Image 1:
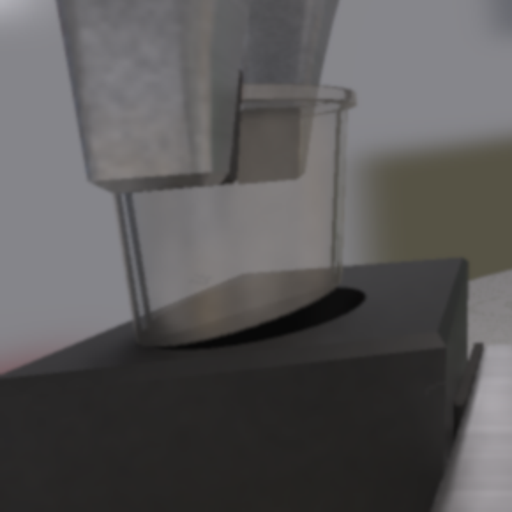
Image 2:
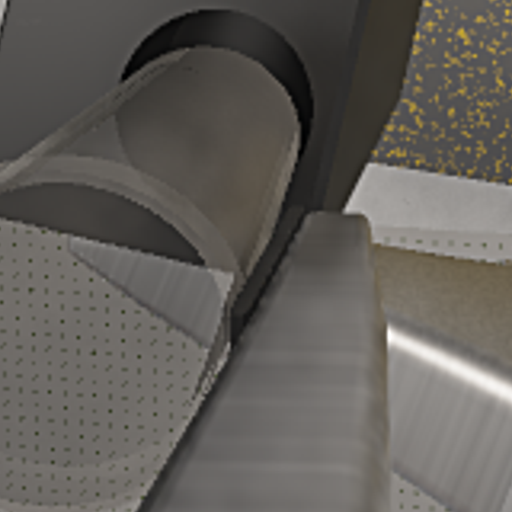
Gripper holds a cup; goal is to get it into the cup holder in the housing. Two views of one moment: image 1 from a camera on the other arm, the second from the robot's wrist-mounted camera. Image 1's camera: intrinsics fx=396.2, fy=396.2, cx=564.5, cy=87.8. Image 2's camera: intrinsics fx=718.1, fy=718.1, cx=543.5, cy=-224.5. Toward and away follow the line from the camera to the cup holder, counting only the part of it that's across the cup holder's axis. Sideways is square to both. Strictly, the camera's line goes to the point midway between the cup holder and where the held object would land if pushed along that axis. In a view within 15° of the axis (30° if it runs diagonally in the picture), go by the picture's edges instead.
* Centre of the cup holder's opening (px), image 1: [271, 311]
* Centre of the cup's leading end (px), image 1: [251, 302]
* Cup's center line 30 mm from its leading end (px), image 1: [242, 105]
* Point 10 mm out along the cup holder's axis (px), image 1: [278, 242]
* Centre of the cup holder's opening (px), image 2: [214, 109]
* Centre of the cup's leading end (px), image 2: [206, 135]
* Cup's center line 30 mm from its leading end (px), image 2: [57, 340]
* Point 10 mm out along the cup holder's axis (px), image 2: [174, 146]
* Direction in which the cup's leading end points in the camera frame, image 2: [-0.04, -0.09, 0.99]
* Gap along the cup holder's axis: 1.7 mm
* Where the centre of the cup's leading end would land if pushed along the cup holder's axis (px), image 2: [212, 129]
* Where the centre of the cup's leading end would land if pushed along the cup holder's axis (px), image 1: [250, 314]

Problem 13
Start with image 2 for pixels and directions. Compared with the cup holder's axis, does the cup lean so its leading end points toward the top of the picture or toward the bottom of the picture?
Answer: Up

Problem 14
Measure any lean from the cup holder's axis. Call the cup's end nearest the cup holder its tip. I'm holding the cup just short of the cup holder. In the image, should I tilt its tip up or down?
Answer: Down

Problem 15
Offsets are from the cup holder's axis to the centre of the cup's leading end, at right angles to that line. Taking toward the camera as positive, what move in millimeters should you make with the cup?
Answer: 2.0 mm

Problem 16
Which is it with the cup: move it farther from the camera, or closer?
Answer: Move it closer to the camera, 2.0 mm.

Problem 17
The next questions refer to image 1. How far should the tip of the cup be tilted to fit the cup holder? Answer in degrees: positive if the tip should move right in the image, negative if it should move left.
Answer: -8°

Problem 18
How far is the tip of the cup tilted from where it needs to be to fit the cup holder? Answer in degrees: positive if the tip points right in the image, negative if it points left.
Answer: +8°
